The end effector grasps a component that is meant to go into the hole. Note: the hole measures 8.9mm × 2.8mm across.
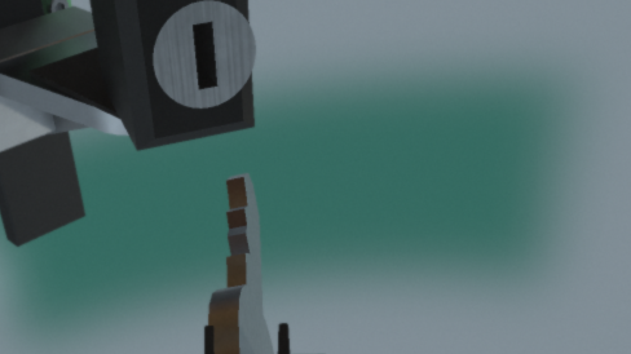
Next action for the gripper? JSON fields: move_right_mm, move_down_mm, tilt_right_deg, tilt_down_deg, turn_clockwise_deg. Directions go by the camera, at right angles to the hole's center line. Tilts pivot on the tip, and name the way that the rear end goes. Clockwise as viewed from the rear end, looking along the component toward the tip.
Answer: {"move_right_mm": -1.2, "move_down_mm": -12.6, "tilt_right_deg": 16, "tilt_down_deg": -19, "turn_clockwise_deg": 15}
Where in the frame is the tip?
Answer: [242, 181]
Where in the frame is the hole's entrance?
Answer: [205, 56]
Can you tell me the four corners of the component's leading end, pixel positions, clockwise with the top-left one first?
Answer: [231, 176], [248, 172], [253, 185], [236, 189]
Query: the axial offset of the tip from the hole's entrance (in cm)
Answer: 1.3
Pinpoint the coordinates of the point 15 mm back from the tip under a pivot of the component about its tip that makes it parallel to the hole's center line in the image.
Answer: [280, 235]
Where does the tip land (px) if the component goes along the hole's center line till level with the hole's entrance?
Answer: [214, 142]
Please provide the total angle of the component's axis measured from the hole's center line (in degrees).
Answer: 25.4
